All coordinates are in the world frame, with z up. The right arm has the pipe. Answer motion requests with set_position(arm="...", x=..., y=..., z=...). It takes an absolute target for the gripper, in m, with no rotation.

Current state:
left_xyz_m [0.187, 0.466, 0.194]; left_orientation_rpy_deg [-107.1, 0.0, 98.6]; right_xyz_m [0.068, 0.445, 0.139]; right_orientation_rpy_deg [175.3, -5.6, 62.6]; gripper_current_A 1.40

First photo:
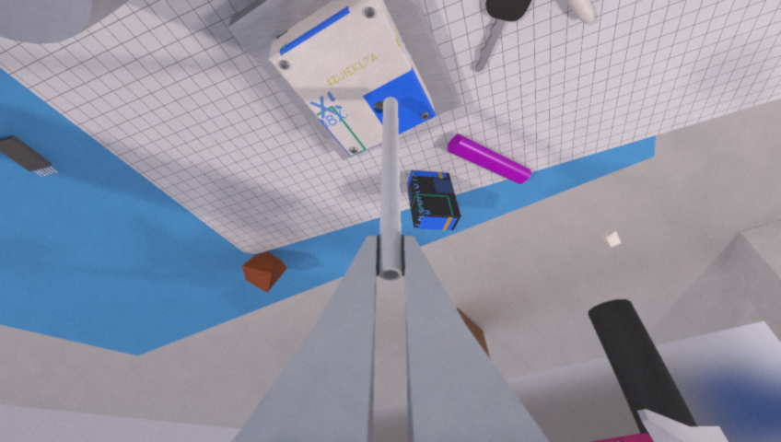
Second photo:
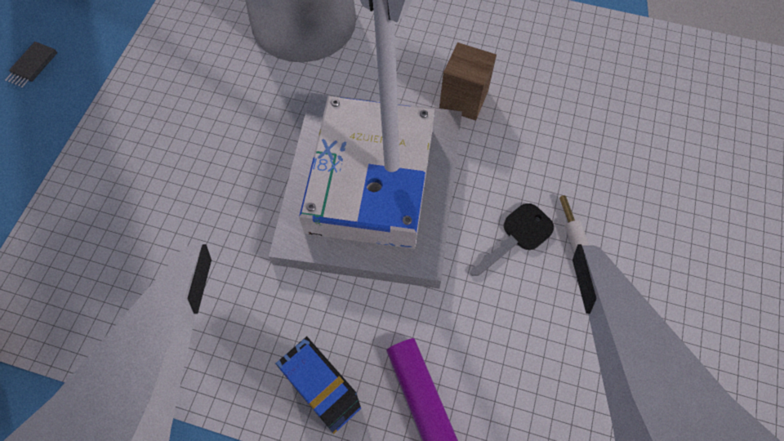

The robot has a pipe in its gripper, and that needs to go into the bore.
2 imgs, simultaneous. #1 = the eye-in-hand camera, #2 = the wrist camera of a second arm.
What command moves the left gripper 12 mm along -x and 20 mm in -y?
set_position(arm="left", x=0.175, y=0.446, z=0.194)
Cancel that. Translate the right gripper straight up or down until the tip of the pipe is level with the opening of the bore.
set_position(arm="right", x=0.068, y=0.445, z=0.128)
